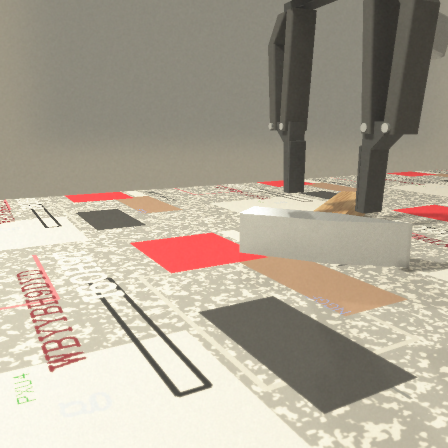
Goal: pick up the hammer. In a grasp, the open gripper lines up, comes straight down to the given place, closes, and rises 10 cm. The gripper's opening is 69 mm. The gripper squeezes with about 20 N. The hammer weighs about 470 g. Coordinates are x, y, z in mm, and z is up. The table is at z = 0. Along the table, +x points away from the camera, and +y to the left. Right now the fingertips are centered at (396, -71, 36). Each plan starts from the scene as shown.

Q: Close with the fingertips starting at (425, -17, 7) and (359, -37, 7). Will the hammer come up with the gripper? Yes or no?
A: No

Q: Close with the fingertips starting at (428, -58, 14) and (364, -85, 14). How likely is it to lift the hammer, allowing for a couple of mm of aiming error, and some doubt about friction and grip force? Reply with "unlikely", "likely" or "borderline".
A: borderline

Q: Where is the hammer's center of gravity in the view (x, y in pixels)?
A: (310, 232)

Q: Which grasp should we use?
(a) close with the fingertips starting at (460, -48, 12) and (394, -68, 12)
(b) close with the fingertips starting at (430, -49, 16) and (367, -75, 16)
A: (b)

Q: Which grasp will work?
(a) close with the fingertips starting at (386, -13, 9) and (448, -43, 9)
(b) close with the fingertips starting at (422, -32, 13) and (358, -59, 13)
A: (a)

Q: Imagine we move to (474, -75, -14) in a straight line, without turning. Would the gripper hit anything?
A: Yes
